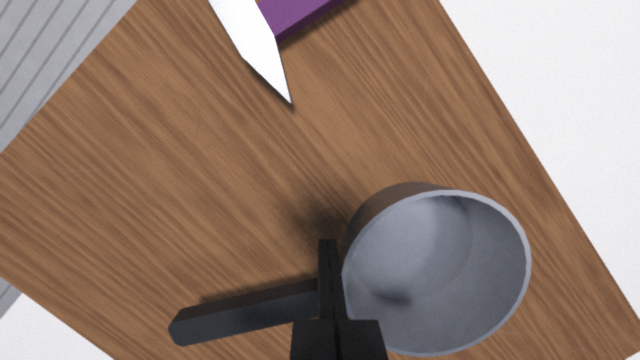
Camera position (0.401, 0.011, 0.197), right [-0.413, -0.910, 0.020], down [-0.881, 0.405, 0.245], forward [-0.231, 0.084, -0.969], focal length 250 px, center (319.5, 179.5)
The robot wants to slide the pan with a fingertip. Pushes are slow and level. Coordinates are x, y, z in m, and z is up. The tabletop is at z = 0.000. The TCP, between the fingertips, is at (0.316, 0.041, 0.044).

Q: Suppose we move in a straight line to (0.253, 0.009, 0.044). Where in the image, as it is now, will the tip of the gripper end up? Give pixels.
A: (402, 306)

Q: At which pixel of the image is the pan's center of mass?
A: (405, 259)

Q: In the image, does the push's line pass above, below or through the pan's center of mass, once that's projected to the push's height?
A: Below it

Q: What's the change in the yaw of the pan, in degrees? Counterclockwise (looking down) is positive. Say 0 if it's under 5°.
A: 29

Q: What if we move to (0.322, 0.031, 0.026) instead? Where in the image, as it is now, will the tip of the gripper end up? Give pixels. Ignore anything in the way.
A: (334, 228)

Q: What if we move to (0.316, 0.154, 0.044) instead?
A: (183, 312)
